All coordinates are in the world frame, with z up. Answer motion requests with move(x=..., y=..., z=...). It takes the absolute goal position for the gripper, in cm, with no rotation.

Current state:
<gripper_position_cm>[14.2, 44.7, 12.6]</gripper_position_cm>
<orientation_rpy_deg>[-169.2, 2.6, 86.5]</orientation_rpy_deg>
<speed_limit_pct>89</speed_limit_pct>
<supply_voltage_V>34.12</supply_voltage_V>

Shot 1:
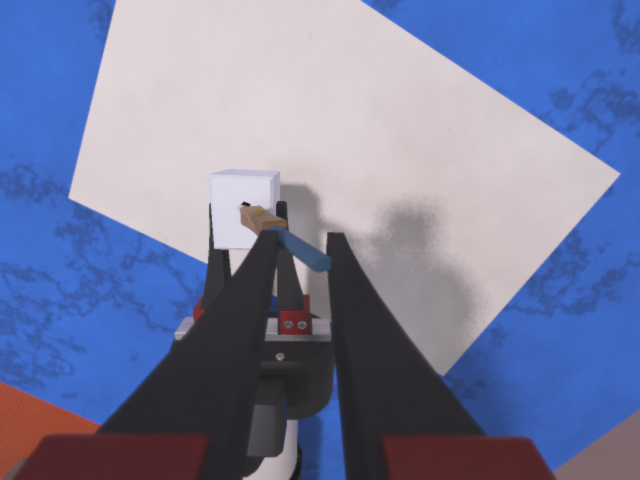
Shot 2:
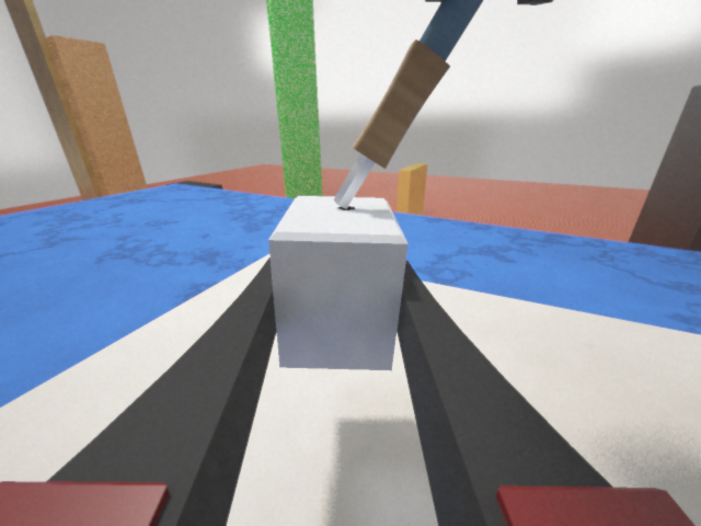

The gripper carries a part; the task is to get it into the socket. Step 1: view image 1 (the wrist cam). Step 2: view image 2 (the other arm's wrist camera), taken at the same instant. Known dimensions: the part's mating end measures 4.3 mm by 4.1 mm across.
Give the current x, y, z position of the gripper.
[14.2, 44.7, 12.6]
